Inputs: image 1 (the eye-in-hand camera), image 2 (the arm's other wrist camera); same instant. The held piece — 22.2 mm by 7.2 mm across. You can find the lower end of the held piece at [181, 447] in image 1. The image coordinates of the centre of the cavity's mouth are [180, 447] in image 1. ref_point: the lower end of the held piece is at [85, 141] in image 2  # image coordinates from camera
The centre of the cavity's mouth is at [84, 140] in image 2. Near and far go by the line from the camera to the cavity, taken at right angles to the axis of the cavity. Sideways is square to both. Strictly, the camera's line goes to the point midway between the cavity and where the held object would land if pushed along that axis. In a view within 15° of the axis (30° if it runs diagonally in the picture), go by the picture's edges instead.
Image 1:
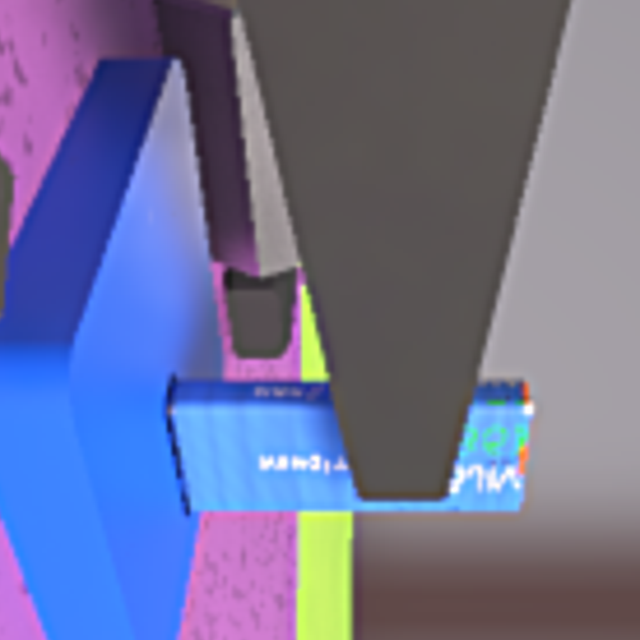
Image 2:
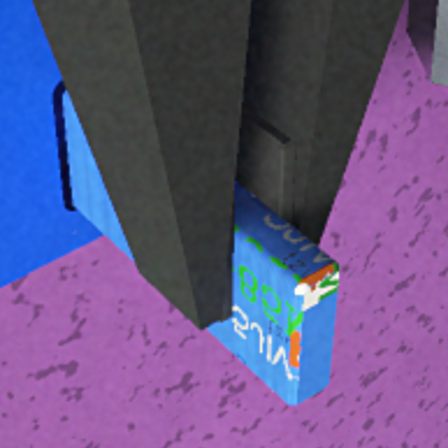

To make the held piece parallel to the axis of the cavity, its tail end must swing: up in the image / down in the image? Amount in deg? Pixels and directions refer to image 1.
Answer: 0°
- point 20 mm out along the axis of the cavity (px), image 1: [314, 447]
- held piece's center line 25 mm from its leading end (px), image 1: [348, 447]
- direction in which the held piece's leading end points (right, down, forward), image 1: [-1.00, 0.00, 0.00]
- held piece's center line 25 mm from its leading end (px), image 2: [188, 229]
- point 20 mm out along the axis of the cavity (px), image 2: [165, 209]
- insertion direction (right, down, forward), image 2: [-0.62, -0.55, 0.56]
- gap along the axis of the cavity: 0.2 mm
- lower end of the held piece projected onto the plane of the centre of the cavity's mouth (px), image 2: [84, 140]
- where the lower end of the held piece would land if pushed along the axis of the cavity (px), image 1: [180, 447]
